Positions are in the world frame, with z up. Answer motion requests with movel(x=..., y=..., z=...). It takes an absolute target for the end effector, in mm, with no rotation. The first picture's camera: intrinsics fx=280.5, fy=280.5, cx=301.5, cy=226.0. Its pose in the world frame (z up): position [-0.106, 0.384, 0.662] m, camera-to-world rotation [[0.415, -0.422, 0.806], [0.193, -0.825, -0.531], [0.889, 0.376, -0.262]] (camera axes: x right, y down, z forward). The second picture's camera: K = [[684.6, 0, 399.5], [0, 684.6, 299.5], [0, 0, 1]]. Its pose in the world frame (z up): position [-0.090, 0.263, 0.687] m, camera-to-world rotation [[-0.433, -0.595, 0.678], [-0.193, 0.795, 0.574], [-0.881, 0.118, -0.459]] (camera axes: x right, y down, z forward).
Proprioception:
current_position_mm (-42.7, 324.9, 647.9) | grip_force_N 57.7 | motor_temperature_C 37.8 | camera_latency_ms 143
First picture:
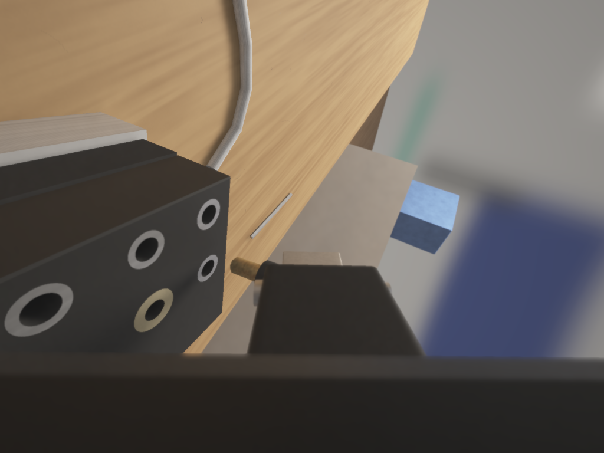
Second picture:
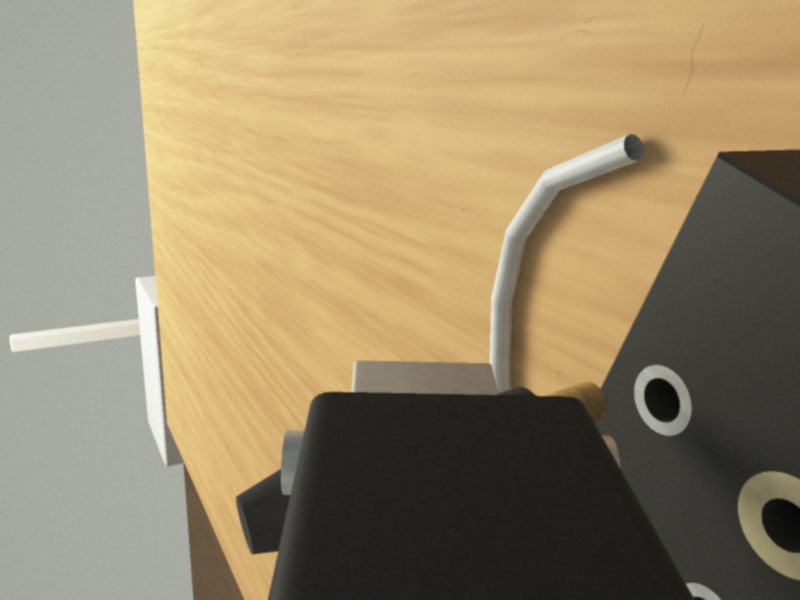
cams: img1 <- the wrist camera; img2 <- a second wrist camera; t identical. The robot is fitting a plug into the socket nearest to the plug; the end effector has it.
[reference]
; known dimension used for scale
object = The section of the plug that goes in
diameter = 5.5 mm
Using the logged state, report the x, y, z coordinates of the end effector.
(-42.7, 324.9, 647.9)
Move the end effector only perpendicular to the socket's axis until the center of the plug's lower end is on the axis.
movel(x=-47.0, y=322.6, z=647.9)
